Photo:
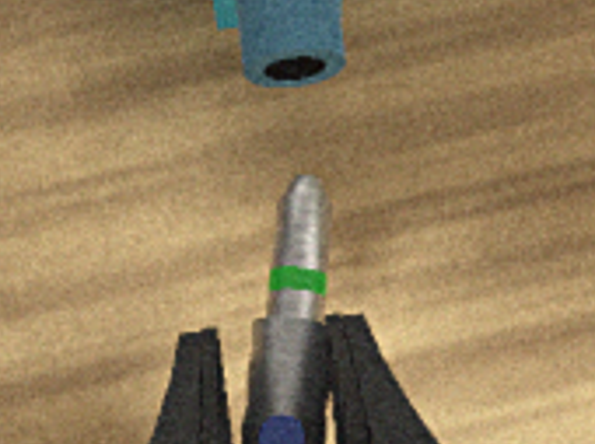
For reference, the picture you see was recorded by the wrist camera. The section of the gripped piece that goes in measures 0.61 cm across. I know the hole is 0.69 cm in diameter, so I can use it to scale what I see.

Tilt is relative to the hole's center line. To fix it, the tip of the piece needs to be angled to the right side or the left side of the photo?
It needs to be angled to the left side.
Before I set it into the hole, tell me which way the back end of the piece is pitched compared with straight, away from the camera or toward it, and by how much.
Toward the camera by 4.2°
